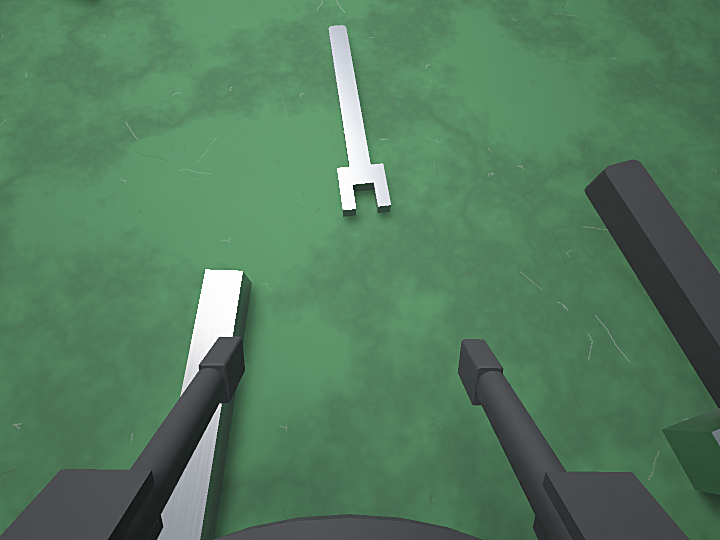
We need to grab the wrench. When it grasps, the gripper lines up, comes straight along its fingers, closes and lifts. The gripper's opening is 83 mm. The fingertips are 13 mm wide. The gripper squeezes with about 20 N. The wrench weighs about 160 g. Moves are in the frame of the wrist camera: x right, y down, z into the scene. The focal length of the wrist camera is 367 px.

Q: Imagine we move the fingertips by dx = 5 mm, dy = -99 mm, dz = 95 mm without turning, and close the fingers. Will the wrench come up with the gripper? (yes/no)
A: yes

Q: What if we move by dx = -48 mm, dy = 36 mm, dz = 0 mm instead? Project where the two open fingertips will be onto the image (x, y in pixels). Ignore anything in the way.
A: [118, 447] and [334, 448]

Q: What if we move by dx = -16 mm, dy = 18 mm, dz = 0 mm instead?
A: [201, 401] and [417, 403]

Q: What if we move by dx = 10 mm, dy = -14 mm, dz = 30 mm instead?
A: [285, 308] and [463, 310]

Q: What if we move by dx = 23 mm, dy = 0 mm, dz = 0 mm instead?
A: [304, 354] and [519, 356]

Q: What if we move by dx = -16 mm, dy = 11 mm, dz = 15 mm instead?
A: [218, 371] and [413, 373]

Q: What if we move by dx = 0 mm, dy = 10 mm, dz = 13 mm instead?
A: [254, 369] and [450, 371]

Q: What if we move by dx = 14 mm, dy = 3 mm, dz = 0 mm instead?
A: [279, 361] and [494, 363]
